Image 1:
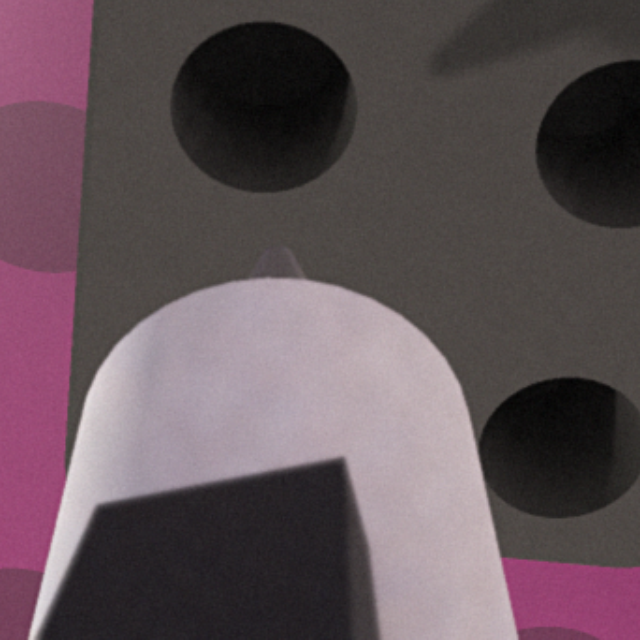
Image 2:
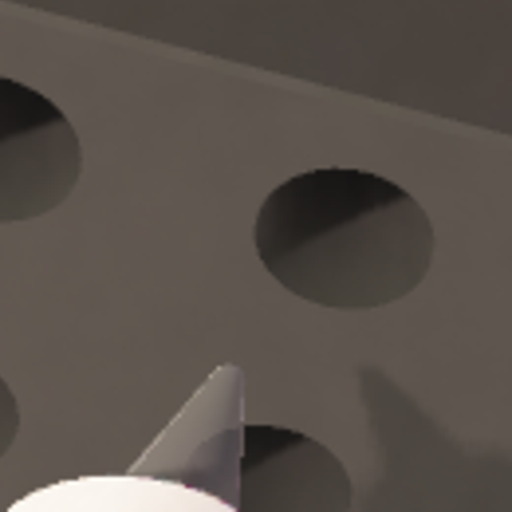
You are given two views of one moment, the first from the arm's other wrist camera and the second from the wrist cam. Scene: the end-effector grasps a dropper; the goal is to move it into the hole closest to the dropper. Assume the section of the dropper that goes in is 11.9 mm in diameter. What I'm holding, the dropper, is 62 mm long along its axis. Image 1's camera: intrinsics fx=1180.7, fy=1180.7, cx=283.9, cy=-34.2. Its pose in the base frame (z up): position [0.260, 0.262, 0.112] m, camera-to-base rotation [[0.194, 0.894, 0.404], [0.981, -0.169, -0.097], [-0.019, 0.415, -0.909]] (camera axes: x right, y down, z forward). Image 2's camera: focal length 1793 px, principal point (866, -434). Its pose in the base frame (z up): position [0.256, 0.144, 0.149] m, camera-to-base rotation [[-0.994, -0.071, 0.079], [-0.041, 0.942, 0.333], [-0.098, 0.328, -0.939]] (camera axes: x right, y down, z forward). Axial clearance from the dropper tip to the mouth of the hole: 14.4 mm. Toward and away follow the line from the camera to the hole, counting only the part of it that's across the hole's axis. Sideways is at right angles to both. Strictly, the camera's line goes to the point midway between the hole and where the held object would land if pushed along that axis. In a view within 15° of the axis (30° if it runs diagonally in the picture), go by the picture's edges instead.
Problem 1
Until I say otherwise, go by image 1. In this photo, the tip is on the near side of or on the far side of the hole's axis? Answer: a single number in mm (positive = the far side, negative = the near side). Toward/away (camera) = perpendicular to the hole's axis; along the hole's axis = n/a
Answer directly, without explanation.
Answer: 5.0

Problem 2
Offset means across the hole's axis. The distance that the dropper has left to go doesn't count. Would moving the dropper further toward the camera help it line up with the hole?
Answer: Yes

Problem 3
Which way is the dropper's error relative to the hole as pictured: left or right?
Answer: Right

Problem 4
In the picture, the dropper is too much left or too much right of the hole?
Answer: Too much right

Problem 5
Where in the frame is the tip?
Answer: (277, 260)

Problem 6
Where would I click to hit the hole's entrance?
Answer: (263, 109)

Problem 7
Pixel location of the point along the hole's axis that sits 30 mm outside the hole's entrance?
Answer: (251, 331)

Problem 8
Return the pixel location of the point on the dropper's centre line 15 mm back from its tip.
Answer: (276, 404)

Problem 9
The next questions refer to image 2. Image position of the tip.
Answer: (229, 376)

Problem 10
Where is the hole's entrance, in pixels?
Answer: (344, 240)

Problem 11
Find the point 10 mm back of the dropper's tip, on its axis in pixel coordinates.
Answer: (183, 487)

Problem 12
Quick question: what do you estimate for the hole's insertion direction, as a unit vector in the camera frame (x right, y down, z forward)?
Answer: [-0.02, -0.37, 0.93]

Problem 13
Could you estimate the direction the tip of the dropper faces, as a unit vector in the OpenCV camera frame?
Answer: [0.00, -0.37, 0.93]

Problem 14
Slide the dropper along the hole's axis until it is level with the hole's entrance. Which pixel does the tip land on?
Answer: (283, 241)

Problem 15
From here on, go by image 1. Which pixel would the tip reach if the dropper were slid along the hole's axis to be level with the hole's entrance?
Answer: (279, 165)

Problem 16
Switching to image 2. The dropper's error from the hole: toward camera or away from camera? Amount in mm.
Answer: Away from camera, 2.0 mm.
